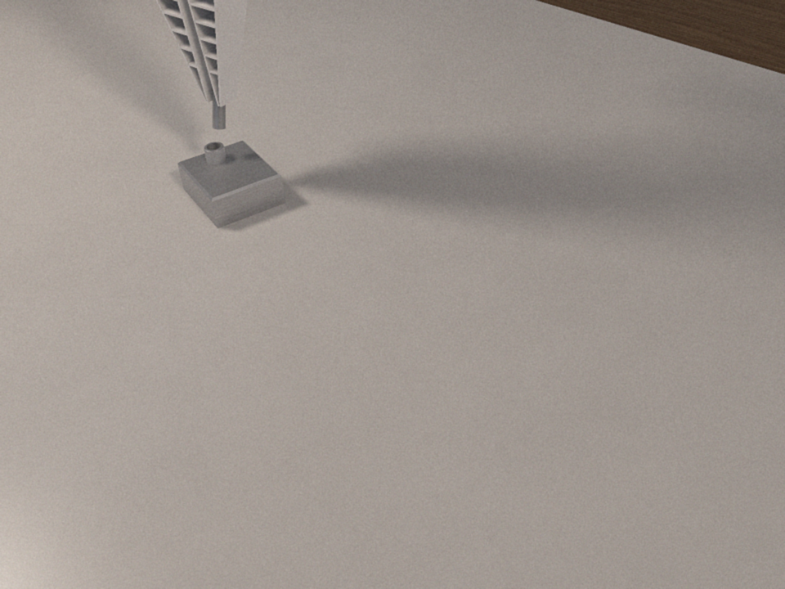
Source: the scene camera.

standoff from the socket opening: 12.3 mm
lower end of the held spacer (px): (219, 127)
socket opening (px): (213, 146)
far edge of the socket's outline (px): (213, 143)
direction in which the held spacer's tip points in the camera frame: [-0.08, 0.89, 0.46]
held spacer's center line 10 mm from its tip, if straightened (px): (216, 114)
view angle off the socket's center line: 61.8°
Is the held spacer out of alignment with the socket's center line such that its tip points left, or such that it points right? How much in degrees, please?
10.9° left
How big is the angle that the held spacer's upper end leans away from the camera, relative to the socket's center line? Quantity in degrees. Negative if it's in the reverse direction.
9.3
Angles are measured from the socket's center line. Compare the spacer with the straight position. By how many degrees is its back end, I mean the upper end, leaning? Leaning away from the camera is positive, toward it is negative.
+9.3°
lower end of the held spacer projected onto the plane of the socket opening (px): (222, 143)
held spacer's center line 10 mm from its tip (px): (219, 113)
